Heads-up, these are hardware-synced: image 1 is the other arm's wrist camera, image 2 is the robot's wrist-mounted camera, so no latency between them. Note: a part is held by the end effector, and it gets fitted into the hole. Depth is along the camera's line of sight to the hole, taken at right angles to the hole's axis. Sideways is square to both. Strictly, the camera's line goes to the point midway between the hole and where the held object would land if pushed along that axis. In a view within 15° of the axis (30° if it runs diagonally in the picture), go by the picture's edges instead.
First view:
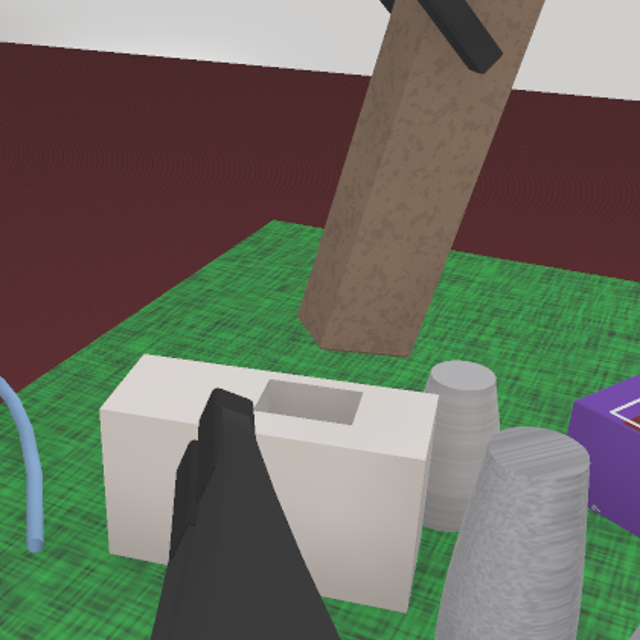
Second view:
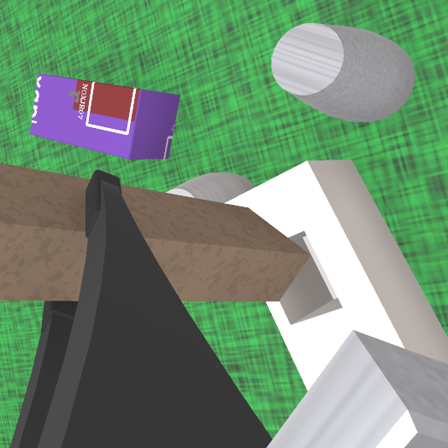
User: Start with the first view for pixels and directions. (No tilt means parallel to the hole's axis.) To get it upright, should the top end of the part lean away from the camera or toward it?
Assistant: toward
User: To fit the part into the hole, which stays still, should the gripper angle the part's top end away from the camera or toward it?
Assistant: Angle the top end 2 degrees toward the camera.
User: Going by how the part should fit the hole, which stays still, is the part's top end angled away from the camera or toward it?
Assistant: The top end is angled 2 degrees away from the camera.
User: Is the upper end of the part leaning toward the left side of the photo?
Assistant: No
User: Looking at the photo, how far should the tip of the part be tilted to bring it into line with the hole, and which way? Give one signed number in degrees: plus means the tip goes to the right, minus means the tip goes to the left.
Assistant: 14°
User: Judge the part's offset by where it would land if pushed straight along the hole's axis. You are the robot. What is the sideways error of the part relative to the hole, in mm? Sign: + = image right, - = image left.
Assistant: +13 mm
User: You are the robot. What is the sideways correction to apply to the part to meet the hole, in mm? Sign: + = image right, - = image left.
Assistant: -13 mm
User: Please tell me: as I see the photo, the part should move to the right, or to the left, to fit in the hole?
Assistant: To the left
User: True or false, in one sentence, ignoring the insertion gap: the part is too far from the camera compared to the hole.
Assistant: False, it is not too far from the camera.
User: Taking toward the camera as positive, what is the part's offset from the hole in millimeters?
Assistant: 6 mm
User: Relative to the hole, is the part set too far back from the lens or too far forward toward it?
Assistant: Too far forward toward the lens, 6 mm.
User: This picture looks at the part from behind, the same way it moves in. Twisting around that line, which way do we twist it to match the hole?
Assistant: Clockwise.
